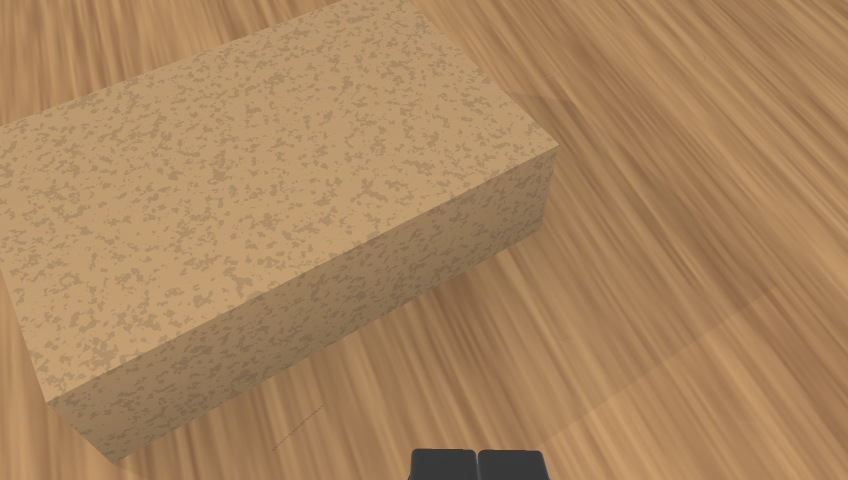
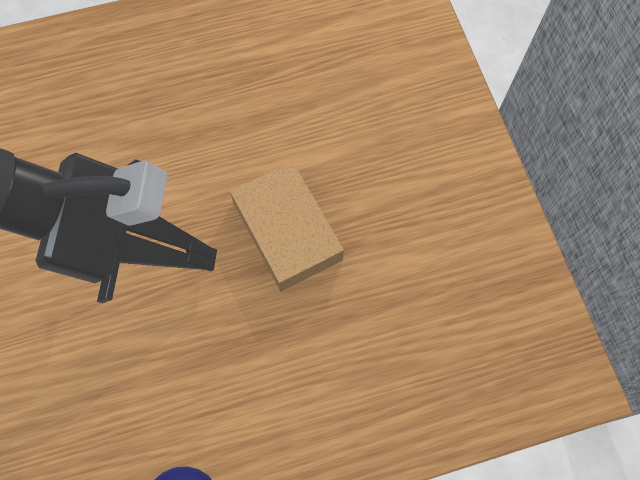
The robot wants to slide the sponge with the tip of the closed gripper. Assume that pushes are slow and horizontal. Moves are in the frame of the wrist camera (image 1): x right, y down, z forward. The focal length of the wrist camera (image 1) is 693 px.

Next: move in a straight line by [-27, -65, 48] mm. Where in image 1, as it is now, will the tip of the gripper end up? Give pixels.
[347, 122]

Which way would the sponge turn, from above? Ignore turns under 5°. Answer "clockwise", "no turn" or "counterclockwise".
counterclockwise
